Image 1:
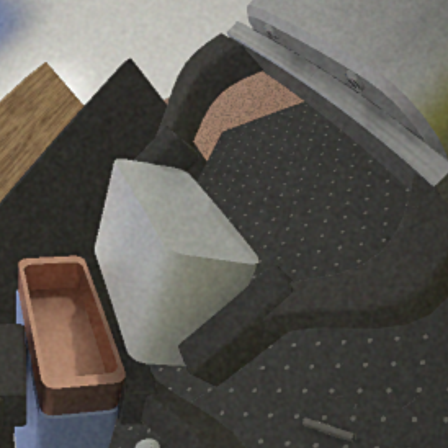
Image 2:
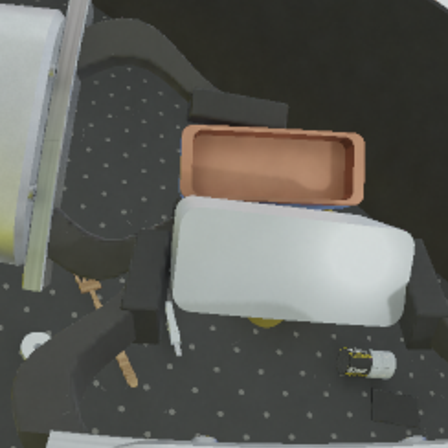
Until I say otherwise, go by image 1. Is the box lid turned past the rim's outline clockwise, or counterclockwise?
clockwise
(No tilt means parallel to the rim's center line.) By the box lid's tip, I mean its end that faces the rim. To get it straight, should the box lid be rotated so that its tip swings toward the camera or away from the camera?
Away from the camera
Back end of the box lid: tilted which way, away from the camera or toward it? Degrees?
Away from the camera, 6°
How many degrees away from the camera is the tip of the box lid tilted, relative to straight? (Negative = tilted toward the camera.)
-6°
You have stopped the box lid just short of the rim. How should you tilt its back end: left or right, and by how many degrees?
Left, 5°
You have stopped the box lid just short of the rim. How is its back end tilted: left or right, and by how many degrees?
Right, 5°
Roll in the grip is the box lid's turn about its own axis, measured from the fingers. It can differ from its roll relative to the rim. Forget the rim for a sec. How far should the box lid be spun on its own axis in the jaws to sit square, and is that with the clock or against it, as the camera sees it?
5 degrees against the clock
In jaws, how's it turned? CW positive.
+5°
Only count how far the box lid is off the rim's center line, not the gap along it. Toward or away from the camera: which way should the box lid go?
Toward the camera
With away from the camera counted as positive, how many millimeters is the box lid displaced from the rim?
7.9 mm
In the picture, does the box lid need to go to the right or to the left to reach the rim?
It needs to go to the left.
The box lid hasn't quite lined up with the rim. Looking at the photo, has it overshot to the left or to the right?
It has overshot to the right.
